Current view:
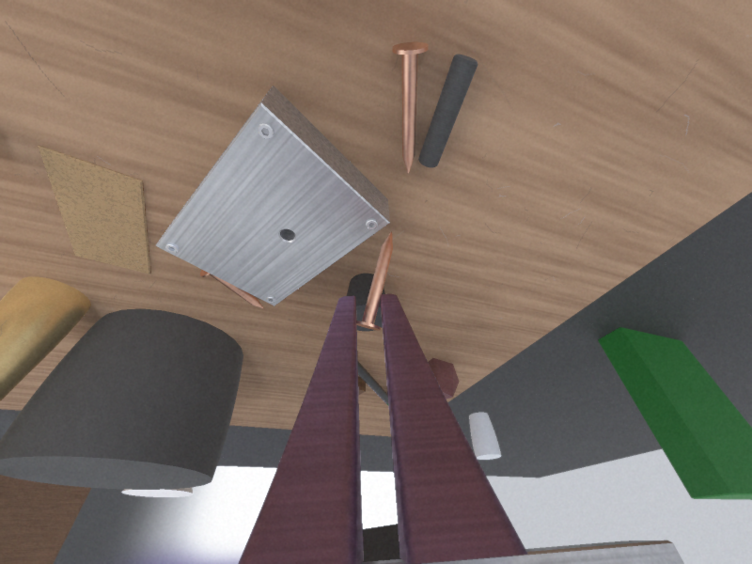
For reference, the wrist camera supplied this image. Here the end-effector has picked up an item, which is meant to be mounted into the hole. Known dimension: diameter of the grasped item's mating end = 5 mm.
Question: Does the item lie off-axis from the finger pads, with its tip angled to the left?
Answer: no
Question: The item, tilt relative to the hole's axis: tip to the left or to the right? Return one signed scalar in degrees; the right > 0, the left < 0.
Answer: +11
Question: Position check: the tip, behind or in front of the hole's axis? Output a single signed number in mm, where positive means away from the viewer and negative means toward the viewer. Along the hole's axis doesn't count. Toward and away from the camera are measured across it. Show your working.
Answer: Tip at (391, 232), hole at (287, 235)
Gap along the axis ≈ 1.6 mm
Pushed straight in, it lands at (391, 229)
Its miss has a component of 17.8 px toward the viewer
Scale that way ≈ 1.82 px/mm
Offset = 17.8 / 1.82 = 9.8 mm
Answer: -9.8
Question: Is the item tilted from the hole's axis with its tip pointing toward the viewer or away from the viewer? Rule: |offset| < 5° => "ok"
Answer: toward
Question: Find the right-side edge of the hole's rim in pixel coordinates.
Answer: (294, 236)
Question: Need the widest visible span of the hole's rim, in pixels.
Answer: 15 px
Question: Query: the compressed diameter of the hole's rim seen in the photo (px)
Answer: 11 px
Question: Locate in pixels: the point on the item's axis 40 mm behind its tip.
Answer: (367, 323)
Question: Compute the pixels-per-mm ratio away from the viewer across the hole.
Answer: 1.8
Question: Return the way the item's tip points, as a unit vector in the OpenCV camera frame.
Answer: [0.24, -0.94, 0.24]
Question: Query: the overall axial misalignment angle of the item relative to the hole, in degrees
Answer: 31°
